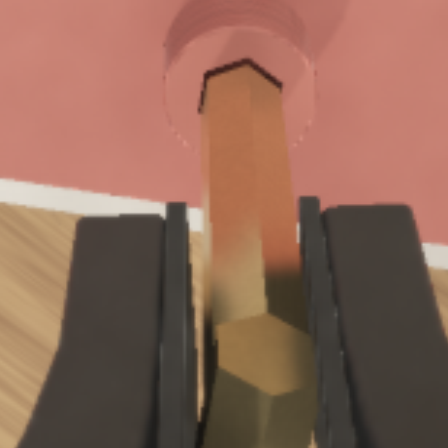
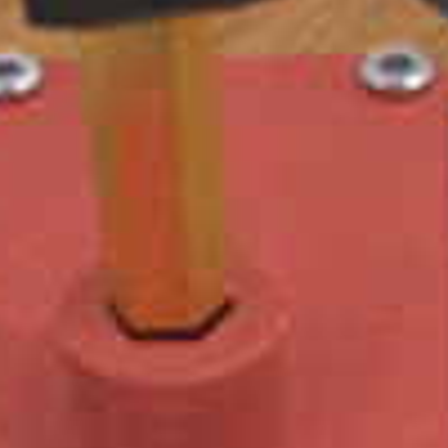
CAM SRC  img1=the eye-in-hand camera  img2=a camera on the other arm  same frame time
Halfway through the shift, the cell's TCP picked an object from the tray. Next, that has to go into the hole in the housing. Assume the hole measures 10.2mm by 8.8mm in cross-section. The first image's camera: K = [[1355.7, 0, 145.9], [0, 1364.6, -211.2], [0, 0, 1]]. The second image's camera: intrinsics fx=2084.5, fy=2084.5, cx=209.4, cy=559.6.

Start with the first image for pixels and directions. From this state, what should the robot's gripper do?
It's lined up and straight, so guide it straight in.
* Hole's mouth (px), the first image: (240, 98)
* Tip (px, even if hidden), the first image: (240, 100)
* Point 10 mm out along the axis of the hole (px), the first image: (243, 146)
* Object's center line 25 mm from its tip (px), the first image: (248, 235)
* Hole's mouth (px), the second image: (170, 305)
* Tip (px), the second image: (170, 300)
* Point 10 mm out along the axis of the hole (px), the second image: (160, 195)
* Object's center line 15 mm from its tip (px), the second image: (154, 130)
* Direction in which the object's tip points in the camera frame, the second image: [0.06, 0.70, 0.71]
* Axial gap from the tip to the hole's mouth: 0.5 mm
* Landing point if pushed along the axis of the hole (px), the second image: (170, 305)
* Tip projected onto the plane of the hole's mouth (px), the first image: (240, 98)
